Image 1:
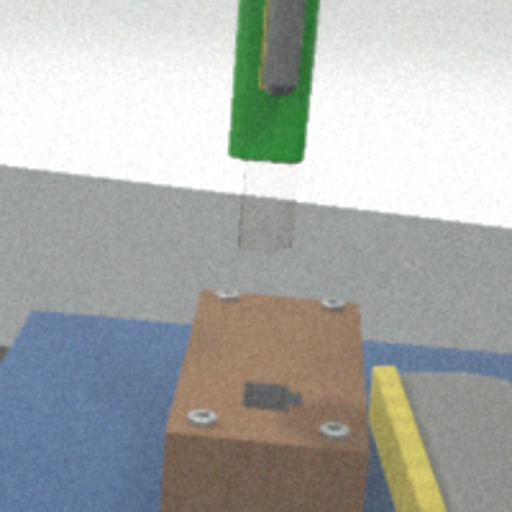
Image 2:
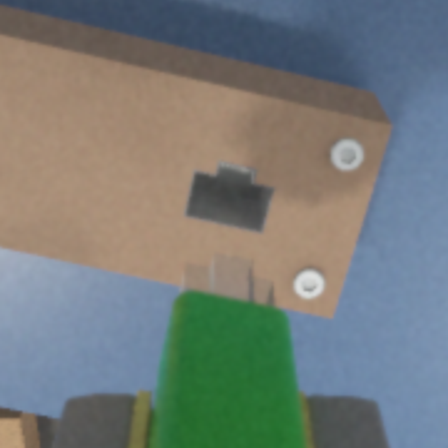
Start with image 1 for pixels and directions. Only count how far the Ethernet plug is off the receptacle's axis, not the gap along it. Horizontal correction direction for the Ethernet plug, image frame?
right
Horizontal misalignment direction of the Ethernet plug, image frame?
left
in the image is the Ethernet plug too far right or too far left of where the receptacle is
too far left
